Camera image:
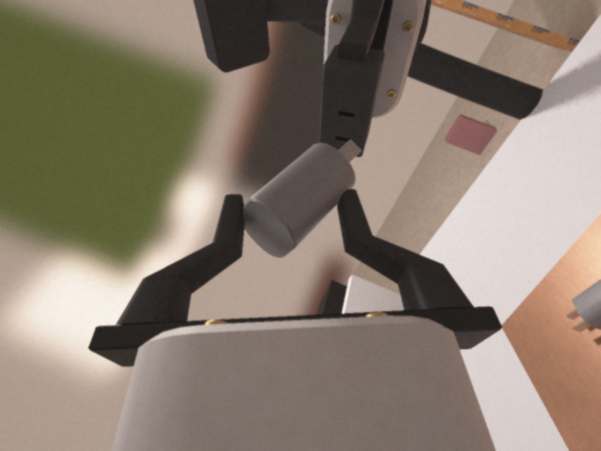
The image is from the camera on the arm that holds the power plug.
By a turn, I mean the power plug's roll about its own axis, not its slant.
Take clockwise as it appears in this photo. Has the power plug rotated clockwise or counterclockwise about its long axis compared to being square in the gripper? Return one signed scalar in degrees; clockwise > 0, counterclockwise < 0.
26

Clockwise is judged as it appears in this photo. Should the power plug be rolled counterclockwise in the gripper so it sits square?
yes

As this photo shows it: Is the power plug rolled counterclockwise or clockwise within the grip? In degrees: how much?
26 degrees clockwise
